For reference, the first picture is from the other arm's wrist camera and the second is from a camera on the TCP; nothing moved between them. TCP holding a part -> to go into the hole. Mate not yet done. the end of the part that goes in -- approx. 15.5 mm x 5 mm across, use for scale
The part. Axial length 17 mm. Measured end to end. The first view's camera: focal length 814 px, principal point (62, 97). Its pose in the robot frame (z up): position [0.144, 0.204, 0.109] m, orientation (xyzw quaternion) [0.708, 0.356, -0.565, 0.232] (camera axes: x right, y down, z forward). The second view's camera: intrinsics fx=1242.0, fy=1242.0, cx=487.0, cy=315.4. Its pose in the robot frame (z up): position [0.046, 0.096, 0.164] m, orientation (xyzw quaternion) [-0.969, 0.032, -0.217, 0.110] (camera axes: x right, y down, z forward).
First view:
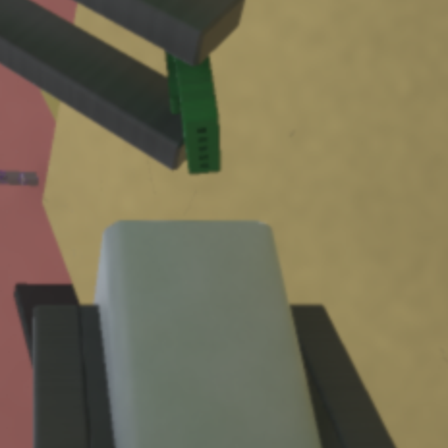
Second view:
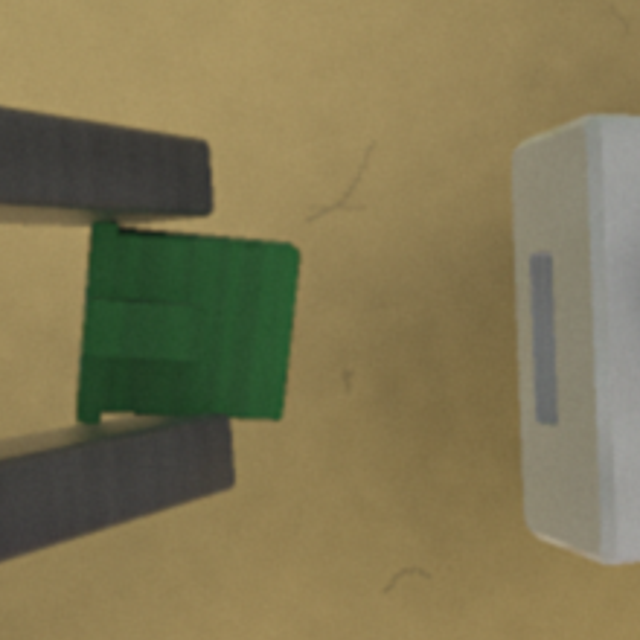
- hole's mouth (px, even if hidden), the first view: (184, 295)
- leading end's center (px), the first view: (203, 148)
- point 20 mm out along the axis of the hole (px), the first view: (168, 168)
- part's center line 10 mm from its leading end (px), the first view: (195, 92)
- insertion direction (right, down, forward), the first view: [0.02, 0.76, -0.65]
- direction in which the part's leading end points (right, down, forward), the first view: [0.02, 0.82, -0.57]
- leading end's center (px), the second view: (287, 331)
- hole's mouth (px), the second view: (543, 338)
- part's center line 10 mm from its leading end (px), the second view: (173, 323)
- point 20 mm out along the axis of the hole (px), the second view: (328, 347)
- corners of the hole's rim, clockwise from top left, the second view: (529, 254), (551, 250), (558, 427), (535, 423)
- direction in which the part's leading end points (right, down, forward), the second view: [0.94, 0.07, 0.35]
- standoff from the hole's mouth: 22 mm
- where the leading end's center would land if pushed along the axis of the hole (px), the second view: (521, 322)
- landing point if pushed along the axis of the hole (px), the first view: (227, 289)
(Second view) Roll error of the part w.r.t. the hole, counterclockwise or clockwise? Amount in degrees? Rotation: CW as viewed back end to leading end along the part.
12° clockwise
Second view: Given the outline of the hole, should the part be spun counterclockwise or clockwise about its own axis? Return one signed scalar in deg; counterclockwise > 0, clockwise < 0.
12
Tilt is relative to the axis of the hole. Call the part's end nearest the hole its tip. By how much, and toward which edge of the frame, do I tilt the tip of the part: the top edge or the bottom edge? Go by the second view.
6° toward the top edge
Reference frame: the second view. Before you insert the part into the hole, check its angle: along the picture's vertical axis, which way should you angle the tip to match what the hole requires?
Up
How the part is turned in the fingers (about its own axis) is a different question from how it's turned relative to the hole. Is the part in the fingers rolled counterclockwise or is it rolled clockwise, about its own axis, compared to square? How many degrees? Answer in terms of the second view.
12° clockwise
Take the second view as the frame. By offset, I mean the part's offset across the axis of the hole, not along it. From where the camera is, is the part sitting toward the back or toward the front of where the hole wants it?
back
